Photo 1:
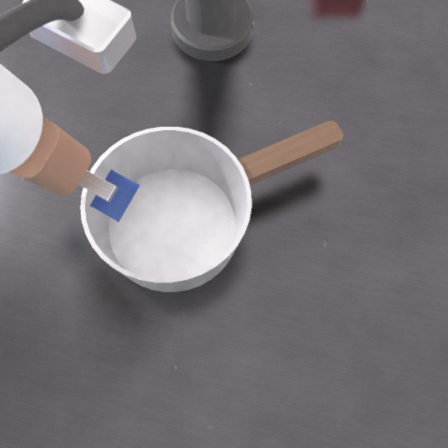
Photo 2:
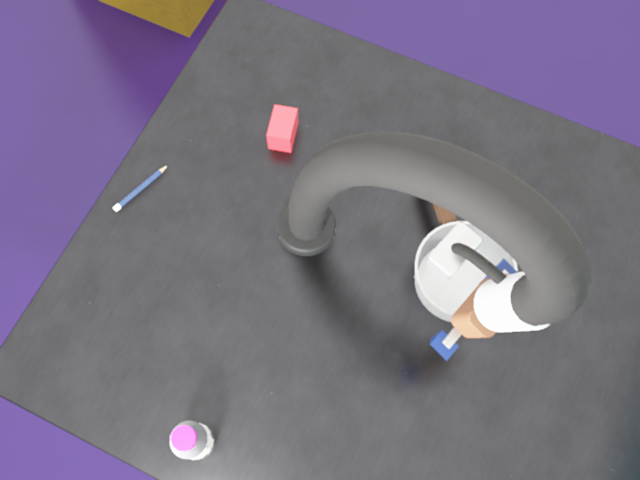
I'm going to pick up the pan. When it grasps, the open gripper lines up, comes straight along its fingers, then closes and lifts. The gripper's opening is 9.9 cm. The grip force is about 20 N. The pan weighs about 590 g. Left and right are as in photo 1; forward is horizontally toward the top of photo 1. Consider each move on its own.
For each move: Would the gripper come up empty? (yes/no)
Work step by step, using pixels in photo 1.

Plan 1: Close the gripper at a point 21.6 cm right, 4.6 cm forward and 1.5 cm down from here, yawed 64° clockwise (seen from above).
Open fingertips: (336, 185) and (336, 85)
Their height above the table: 7.8 cm
Way in: clear.
Between the pads: nothing. They close 1.9 cm short of it.
Answer: yes

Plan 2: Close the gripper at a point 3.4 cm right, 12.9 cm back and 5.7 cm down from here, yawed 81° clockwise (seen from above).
Open fingertips: (89, 410) and (142, 294)
Their height above the table: 3.6 cm
Way in: a finger hits the pan at (129, 275).
Answer: yes
